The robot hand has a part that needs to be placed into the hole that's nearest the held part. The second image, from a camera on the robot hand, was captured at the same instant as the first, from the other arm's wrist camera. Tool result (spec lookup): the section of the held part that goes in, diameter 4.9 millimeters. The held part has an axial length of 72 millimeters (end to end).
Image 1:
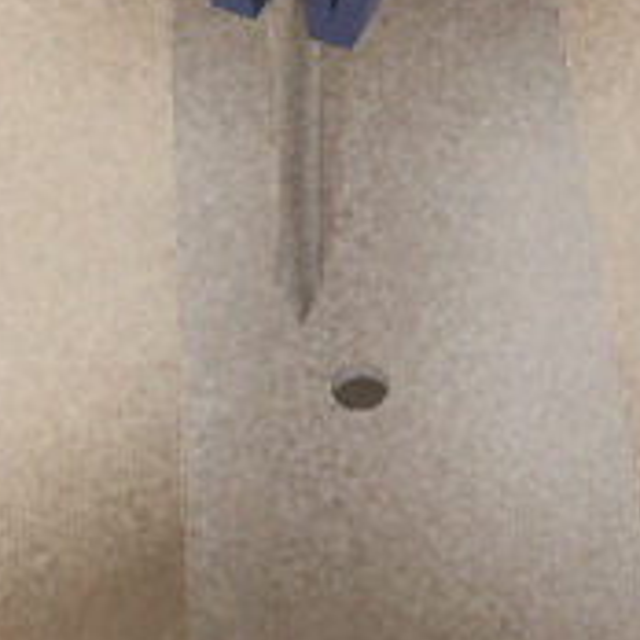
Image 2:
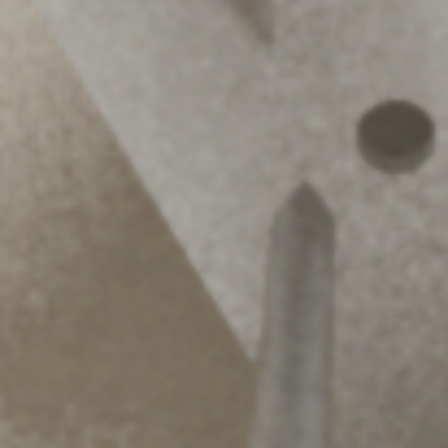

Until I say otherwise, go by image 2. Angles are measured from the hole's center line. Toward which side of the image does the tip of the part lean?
Left

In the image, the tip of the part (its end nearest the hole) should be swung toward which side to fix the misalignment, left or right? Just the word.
right

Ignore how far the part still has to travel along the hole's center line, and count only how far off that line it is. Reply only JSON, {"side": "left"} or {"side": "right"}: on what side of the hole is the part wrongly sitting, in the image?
{"side": "left"}

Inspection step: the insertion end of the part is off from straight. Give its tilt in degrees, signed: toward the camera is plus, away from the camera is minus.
-3°

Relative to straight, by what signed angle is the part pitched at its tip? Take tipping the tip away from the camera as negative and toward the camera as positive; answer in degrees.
-3°

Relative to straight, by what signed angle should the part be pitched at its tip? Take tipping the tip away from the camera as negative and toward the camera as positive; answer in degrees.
+3°
